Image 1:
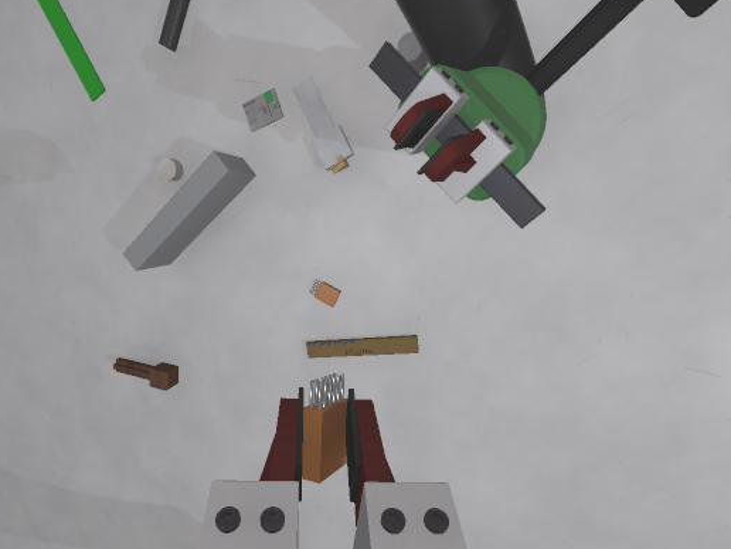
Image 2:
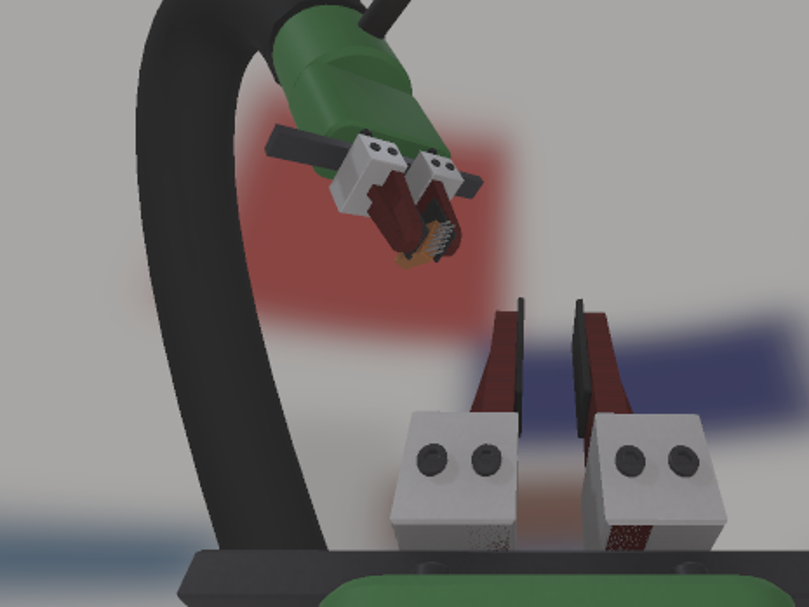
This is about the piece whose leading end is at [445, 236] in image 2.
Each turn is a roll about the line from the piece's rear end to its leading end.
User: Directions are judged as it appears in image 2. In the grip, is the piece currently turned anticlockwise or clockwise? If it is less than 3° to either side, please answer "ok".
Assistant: clockwise

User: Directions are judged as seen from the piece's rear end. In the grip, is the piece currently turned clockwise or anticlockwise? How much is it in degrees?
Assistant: anticlockwise, 31°
